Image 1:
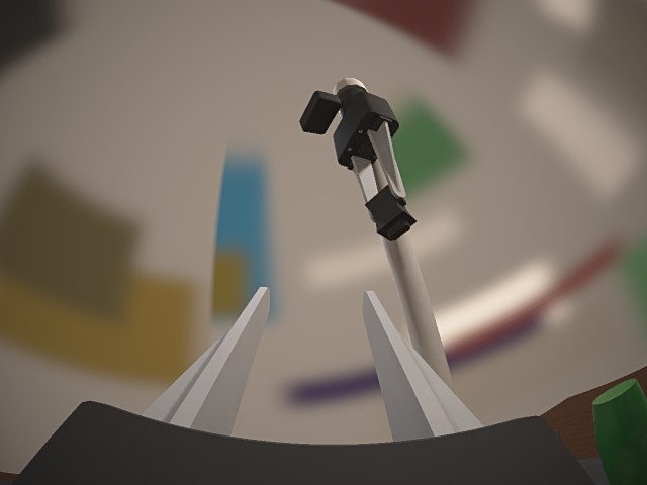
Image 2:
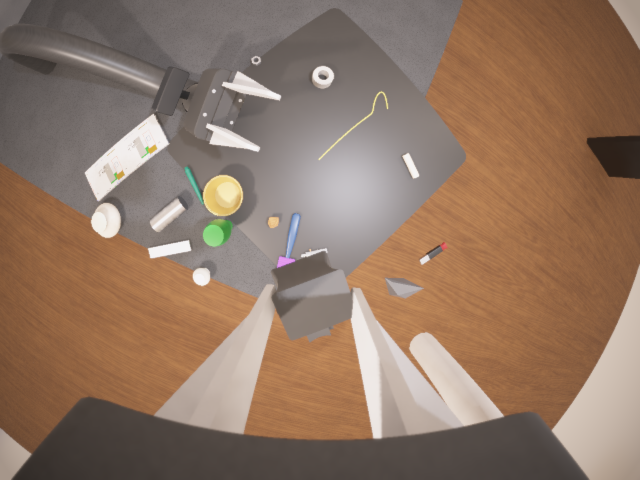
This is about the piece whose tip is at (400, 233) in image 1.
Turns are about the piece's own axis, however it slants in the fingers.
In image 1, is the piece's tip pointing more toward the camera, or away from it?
toward

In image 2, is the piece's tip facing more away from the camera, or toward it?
away

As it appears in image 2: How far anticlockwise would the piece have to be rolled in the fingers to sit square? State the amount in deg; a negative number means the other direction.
-21
